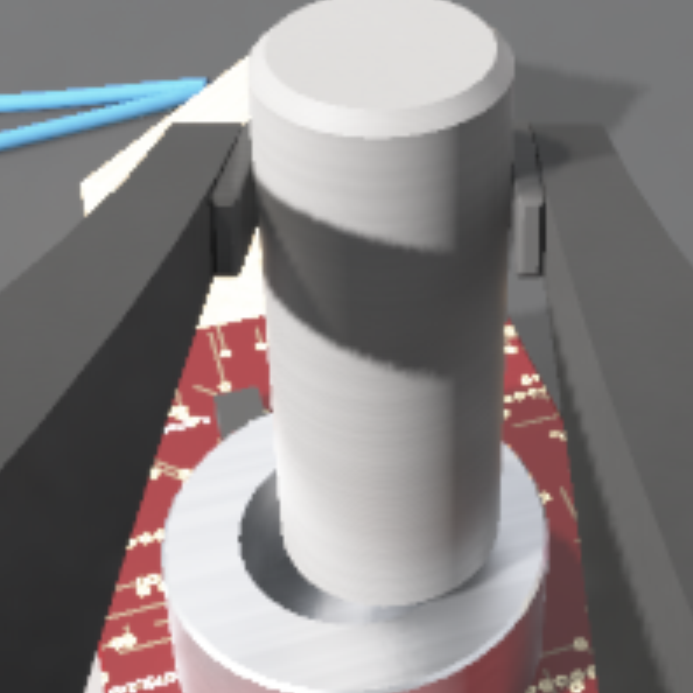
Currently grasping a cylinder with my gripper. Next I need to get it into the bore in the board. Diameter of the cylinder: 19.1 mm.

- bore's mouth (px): (356, 526)
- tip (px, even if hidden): (391, 527)
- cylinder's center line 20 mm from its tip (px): (387, 357)
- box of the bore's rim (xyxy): [238, 441, 473, 624]
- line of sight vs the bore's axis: 41.2 degrees
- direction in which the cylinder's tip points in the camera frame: [-0.02, 0.85, 0.53]
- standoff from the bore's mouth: 0 mm
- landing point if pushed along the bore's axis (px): (391, 528)
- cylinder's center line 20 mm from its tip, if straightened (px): (387, 358)
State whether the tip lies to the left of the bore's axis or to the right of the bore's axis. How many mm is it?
3 mm right
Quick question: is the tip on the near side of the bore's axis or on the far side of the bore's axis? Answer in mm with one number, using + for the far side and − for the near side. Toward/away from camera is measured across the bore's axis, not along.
0
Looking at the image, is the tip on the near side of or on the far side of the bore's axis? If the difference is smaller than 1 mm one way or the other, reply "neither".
neither
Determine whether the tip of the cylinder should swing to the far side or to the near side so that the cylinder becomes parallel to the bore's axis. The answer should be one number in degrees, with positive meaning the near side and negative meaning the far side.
-0.4
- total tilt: 0.4 degrees
